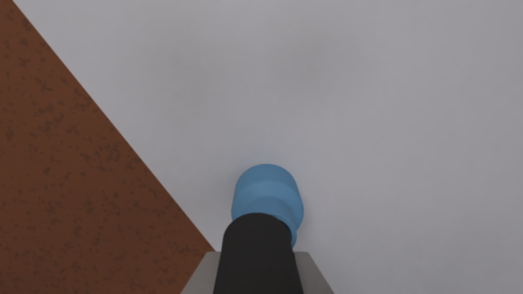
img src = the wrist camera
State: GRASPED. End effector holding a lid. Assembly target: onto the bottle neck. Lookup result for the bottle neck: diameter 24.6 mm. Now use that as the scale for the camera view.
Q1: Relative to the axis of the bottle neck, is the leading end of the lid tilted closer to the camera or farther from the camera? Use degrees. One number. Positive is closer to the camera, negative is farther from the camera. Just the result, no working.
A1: -1
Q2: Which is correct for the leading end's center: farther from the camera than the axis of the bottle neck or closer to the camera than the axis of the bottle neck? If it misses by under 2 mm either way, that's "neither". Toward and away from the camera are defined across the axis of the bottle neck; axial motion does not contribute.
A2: neither
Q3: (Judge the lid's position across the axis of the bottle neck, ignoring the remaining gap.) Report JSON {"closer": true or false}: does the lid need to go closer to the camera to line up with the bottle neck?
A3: {"closer": false}
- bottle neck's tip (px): [269, 237]
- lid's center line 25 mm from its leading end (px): [258, 288]
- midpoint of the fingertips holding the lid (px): [257, 257]
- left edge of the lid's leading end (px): [222, 243]
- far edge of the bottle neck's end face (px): [269, 259]
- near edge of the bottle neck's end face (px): [268, 214]
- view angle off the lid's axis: 36 deg
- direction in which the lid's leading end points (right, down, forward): [-0.04, -0.28, 0.96]
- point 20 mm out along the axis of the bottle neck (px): [271, 271]
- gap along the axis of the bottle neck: 4.6 mm
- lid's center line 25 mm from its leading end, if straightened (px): [255, 290]
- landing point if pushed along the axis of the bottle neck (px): [256, 234]
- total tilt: 3 deg
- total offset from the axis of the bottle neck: 5.8 mm
